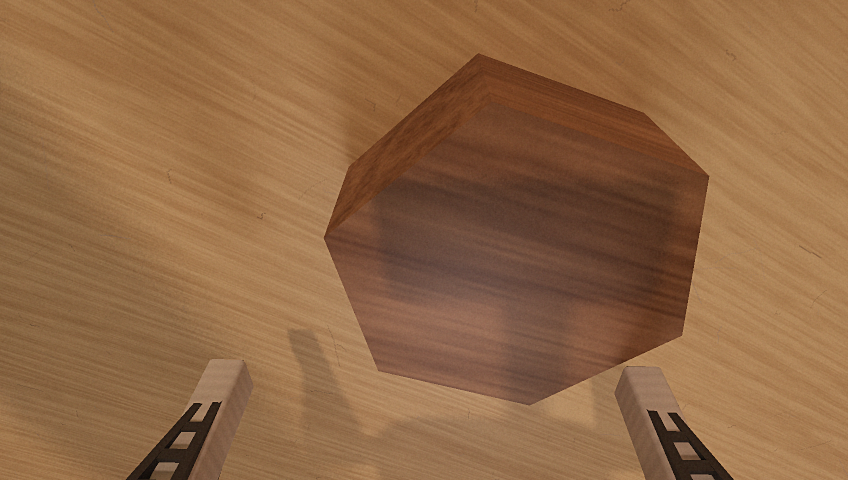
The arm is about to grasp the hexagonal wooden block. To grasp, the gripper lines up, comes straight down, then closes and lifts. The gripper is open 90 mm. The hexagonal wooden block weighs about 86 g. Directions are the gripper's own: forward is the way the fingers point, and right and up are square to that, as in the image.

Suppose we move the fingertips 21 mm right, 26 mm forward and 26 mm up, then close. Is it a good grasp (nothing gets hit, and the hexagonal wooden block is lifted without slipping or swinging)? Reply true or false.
true

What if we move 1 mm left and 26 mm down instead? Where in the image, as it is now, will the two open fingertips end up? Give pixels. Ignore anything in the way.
(268, 433) and (591, 439)

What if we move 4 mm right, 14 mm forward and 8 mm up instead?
(275, 310) and (624, 315)

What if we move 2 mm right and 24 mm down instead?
(277, 427) and (604, 434)

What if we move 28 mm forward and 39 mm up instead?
(252, 179) and (620, 182)

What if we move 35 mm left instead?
(108, 370) and (471, 377)

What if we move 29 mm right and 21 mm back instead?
(356, 460) and (798, 469)
